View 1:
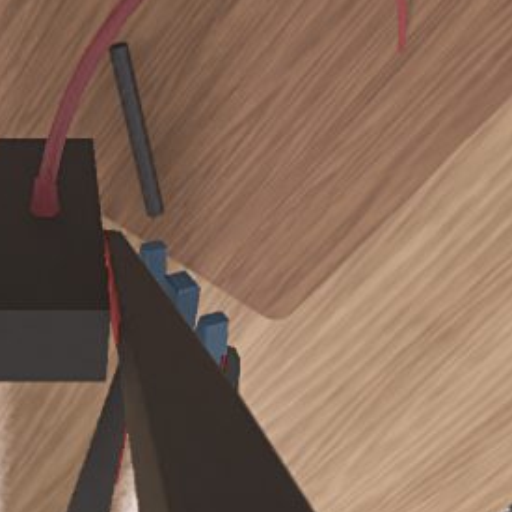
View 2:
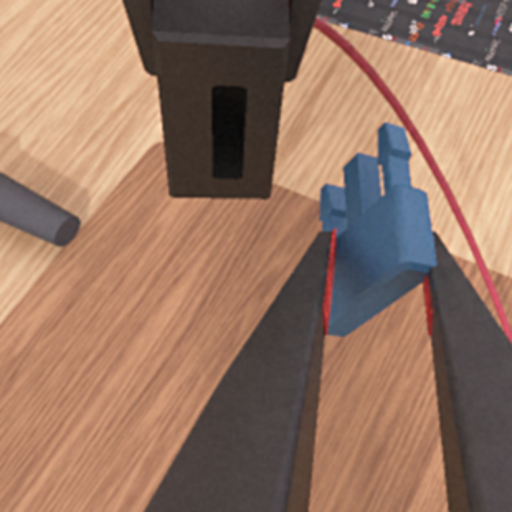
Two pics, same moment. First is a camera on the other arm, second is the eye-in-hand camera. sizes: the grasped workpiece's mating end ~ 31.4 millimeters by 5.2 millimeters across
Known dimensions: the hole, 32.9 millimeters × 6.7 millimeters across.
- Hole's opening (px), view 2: (228, 136)
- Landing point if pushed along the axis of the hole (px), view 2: (359, 150)
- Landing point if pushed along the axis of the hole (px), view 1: (183, 270)

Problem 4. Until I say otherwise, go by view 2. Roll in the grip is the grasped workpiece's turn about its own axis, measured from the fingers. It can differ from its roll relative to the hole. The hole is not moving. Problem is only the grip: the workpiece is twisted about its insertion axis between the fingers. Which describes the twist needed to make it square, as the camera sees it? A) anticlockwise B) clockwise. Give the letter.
A

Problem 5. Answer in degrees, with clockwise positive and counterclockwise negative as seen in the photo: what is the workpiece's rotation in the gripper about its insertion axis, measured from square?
+31.5°

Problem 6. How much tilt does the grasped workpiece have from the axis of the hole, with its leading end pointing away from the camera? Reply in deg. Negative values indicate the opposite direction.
+0.5

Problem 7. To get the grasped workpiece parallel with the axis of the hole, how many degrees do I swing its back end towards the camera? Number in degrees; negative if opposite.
-0.5
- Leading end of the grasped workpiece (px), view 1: (182, 280)

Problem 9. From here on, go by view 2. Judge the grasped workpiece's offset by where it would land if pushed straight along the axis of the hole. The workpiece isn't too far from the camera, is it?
Yes, it is.

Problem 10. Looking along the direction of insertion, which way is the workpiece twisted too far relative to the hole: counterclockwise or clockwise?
clockwise

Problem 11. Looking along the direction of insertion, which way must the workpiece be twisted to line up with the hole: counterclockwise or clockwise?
counterclockwise
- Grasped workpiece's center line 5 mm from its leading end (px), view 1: (179, 299)
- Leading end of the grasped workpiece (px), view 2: (360, 160)
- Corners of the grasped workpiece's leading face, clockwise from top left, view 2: (384, 121), (406, 128), (339, 194), (319, 189)
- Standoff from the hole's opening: 2.6 mm
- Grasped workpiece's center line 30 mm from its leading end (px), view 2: (371, 288)
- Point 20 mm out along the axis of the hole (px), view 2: (228, 222)
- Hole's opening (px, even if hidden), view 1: (44, 281)
